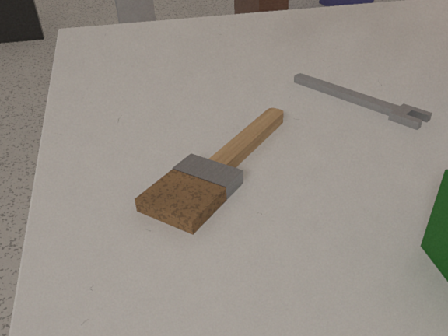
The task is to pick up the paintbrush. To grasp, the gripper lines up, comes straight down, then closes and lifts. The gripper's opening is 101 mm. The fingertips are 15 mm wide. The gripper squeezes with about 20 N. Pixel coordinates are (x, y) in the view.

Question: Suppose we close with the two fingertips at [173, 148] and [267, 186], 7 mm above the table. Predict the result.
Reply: It's held firmly, and lifts cleanly.
